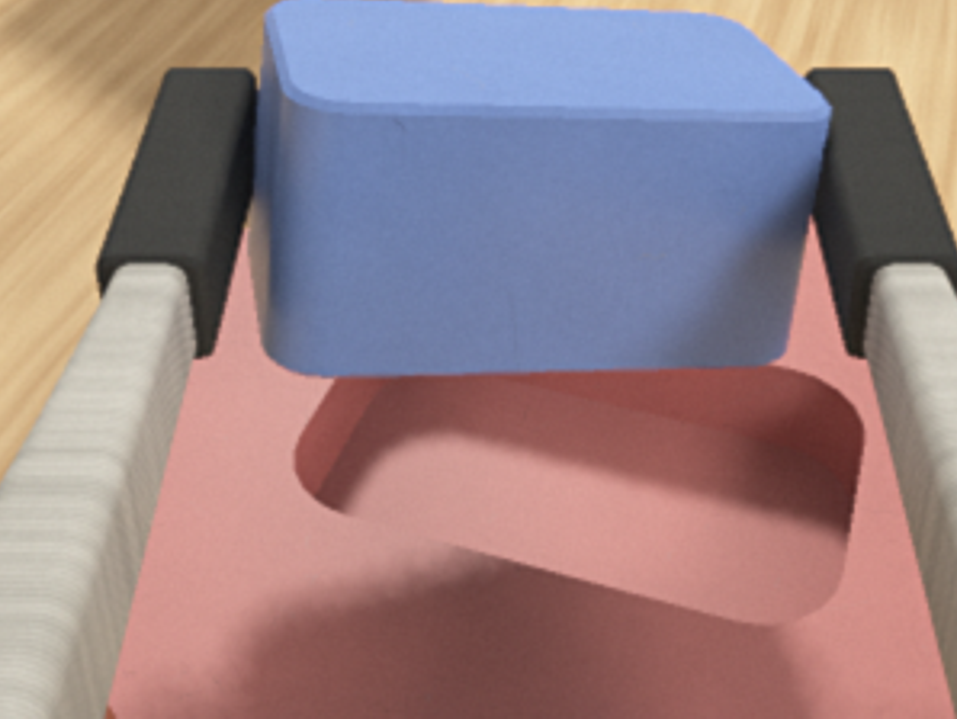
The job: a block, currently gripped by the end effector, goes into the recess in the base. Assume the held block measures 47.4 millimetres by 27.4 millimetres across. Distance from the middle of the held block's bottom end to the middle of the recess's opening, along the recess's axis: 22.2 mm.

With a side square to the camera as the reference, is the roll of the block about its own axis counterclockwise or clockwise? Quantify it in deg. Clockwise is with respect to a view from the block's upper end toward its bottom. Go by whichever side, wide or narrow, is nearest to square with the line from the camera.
counterclockwise, 16.6°
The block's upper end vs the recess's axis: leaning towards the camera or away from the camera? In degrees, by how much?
away, 10.8°
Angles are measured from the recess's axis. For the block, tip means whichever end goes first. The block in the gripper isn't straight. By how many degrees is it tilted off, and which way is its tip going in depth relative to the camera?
10.8°, tip toward the camera
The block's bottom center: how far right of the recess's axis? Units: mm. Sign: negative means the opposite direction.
-7.7
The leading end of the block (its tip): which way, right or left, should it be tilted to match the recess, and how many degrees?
Right, 4.7°
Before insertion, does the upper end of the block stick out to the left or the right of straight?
right
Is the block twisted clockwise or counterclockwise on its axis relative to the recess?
counterclockwise
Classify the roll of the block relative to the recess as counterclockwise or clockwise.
counterclockwise
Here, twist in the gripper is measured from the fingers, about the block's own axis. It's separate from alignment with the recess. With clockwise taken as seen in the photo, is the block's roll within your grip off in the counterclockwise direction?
Yes
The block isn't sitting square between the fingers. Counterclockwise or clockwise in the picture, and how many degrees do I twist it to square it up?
Clockwise, 13.8°
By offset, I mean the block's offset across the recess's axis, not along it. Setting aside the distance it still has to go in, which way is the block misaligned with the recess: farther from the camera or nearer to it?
Nearer
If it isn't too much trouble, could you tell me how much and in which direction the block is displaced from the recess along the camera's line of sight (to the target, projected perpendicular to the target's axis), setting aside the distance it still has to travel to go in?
5.9 mm toward the camera
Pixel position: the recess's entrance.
(584, 437)
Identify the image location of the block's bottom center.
(510, 297)
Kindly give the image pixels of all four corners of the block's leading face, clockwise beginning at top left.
(250, 234), (696, 233), (794, 366), (273, 379)
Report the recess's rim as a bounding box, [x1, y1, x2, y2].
[293, 294, 861, 621]
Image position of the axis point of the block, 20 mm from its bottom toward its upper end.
(536, 96)
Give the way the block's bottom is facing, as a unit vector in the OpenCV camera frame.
[-0.12, 0.96, 0.26]
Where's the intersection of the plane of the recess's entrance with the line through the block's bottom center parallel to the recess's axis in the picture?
(505, 476)
